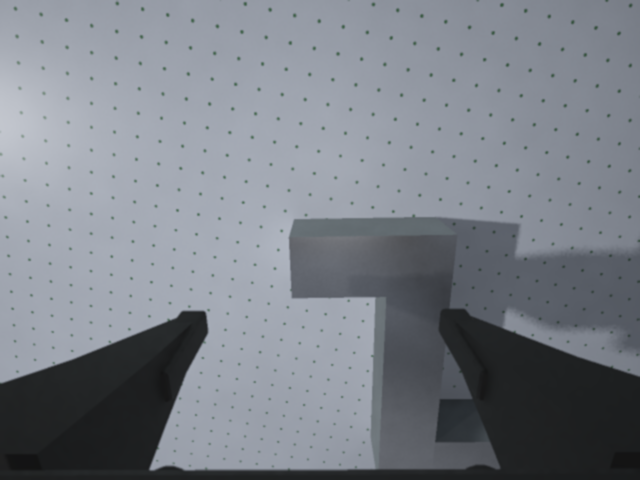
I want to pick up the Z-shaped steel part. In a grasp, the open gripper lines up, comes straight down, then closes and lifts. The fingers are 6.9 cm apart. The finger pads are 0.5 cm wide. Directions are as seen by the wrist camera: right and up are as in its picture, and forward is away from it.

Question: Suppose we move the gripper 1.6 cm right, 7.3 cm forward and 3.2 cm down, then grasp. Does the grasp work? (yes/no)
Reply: no
